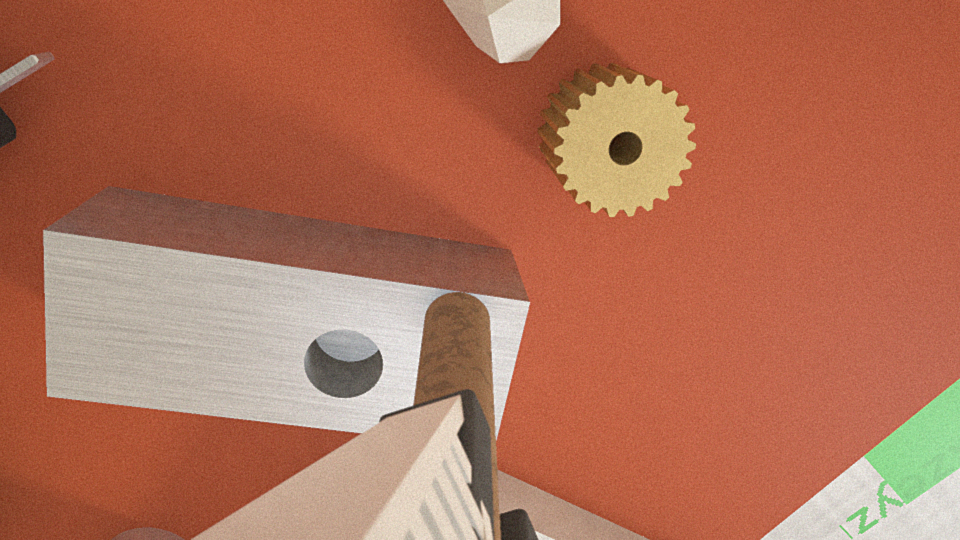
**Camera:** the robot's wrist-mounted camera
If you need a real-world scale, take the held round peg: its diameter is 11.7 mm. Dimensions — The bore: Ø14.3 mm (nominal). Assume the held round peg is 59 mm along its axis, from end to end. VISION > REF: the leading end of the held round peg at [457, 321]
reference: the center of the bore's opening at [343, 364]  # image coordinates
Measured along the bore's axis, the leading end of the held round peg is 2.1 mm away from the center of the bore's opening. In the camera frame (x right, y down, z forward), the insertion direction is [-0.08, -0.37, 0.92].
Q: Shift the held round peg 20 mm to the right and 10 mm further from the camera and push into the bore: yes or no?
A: No. That move goes the wrong way. Swing the held round peg's back end 4° to the right and 2° nearer to the camera, pivoting on its tip. Move the held round peg 20 mm to the left and 10 mm further from the camera. Then slide it straight in.
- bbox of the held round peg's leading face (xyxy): [424, 292, 490, 350]
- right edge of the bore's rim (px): [383, 365]
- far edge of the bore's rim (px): [343, 398]
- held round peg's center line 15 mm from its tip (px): [455, 366]
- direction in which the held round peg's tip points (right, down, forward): [0.00, -0.40, 0.92]
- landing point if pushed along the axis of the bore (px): [456, 316]
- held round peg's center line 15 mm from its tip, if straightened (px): [462, 363]
